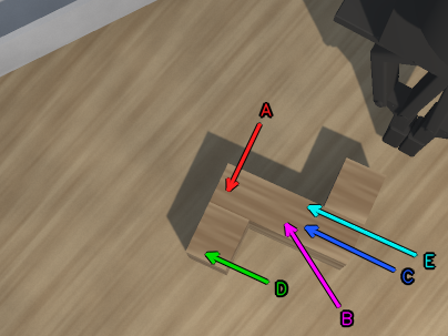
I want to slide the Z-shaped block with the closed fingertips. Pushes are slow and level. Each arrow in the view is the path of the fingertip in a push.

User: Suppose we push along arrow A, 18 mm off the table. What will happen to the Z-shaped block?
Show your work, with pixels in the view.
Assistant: The push goes from (259, 124) to (228, 189).
In the view, it goes mostly down.
The center of mass is at (285, 217).
The push's line passes left of the center of mass.
Pushing down, left of the center of mass, turns it counterclockwise.
Answer: It slides, and turns counterclockwise by about 20° (seen from above).
